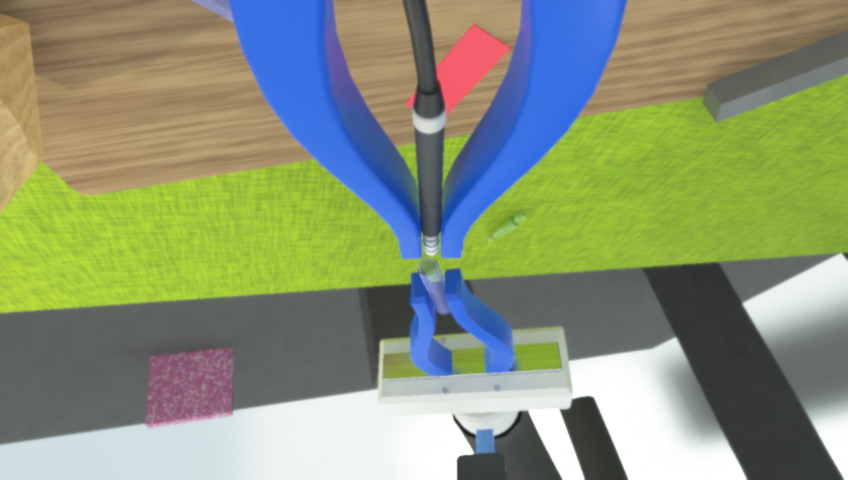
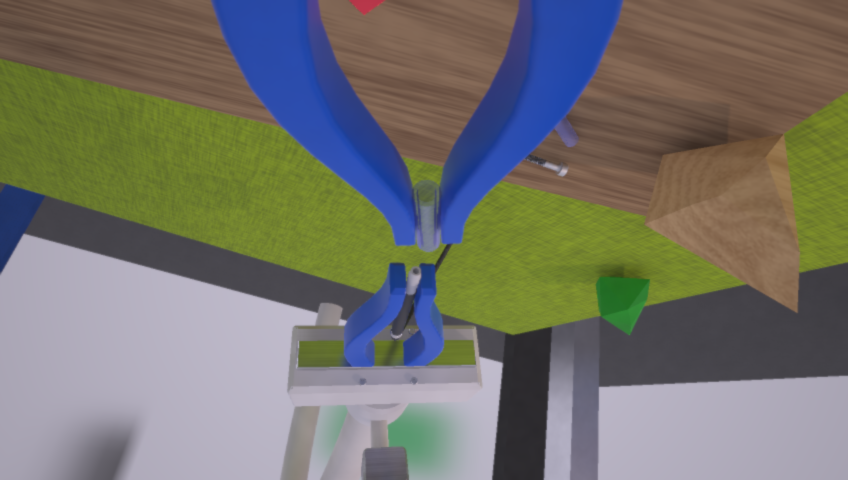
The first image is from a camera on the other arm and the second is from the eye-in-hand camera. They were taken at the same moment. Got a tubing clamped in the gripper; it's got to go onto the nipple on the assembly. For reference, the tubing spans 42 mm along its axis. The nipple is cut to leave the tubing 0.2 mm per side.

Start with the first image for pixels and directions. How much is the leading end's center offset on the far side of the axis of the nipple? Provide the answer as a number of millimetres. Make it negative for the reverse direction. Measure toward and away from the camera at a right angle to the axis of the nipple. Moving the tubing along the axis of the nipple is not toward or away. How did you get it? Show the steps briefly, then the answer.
The first image: leading end at (427,266), nipple at (431,249)
The second image: leading end at (428,241), nipple at (416,270)
Let g be the gap along the axis, d the offset away from the first image's camera, and s the offset to the right in the first image
s ≈ -1.6 mm
In the first image it looks 6.9 mm out along the axis: 0.36 g - 0.93 d - 0.01 s = 6.9
In the second image it looks 12.4 mm out along the axis: 0.46 g + 0.85 d - 0.27 s = 12.4
Solving: g = 23.1 mm, d = 1.6 mm
Answer: +1.6
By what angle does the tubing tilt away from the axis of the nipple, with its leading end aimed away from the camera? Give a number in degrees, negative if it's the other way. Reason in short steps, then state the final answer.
Leading end at (427,266)
30 mm back along its center line: (440,295)
If it were straight, that would be at (428,287)
The difference has a component of 9.3 px towards the camera
At about 2.04 px/mm, that's 9.3 / 2.04 = 4.6 mm
Its rear end leans asin(4.6 / 30) = 9° that way, so its leading end points away from the camera
Answer: +9
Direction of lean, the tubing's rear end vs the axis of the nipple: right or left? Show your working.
Leading end at (427,266)
30 mm back along its center line: (440,295)
If it were straight, that would be at (428,287)
The difference has a component of 11.5 px right
At about 2.11 px/mm, that's 11.5 / 2.11 = 5.5 mm
Its rear end leans asin(5.5 / 30) = 11° that way, so its leading end points left
Answer: right
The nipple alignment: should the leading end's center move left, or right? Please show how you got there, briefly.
Leading end at (427,266), nipple at (431,249)
Gap along the axis ≈ 23.3 mm
Pushed straight on, it lands at (426,246)
Its miss has a component of 4.4 px left
Scale that way ≈ 2.7 px/mm
Offset = 4.4 / 2.7 = 1.6 mm
Answer: right
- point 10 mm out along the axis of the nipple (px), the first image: (431,259)
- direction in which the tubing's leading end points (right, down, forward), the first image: [-0.20, -0.51, -0.84]
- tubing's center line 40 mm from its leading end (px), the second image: (426,195)
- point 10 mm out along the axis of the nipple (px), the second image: (419,260)
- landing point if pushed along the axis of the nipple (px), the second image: (419,267)
